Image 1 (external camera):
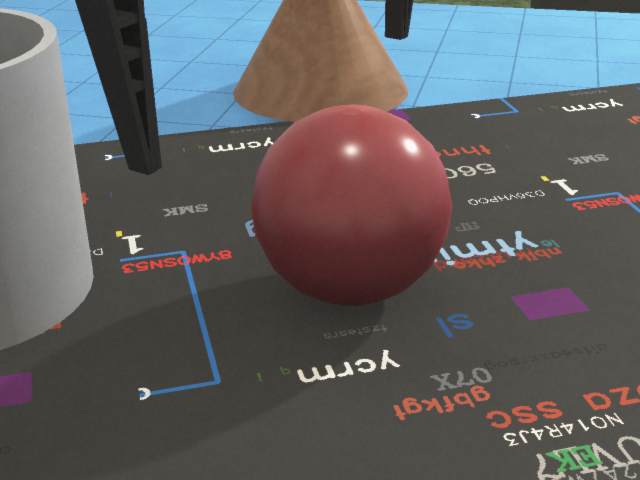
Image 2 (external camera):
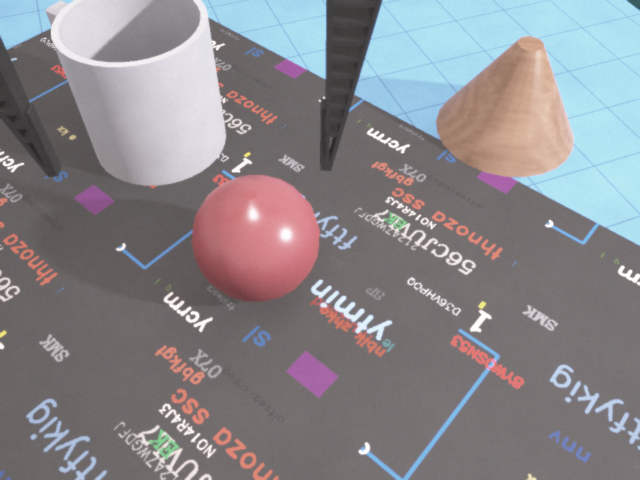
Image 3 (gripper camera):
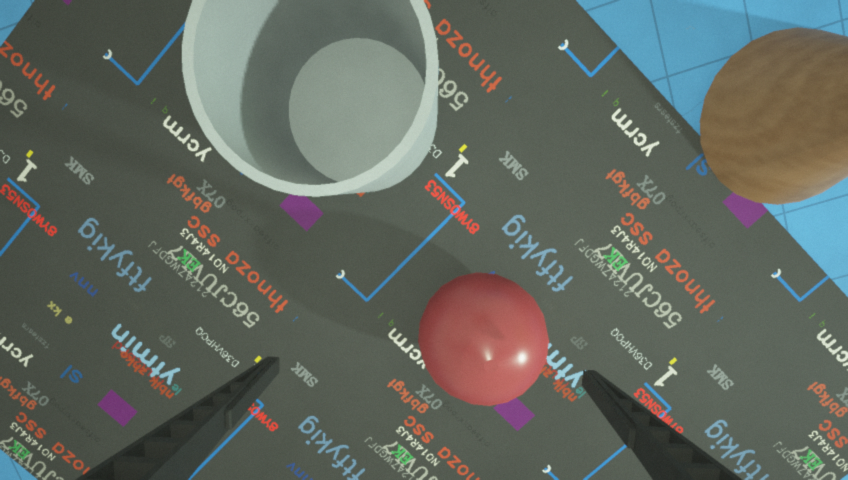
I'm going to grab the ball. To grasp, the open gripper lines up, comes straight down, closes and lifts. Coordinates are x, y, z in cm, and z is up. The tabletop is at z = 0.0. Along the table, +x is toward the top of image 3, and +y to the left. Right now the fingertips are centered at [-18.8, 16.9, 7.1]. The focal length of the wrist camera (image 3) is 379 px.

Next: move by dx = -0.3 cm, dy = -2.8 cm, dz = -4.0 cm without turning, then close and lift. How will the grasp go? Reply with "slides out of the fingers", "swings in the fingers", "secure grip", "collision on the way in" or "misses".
secure grip

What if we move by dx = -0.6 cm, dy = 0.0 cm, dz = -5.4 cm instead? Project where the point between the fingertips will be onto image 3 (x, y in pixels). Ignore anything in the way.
[431, 329]

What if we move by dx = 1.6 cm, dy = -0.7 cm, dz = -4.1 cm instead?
[447, 294]

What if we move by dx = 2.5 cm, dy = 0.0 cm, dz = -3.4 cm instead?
[430, 279]

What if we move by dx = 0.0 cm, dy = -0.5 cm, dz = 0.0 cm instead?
[444, 371]

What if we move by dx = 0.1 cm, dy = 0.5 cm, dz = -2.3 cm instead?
[418, 342]

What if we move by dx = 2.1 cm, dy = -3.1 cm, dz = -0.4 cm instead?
[517, 311]
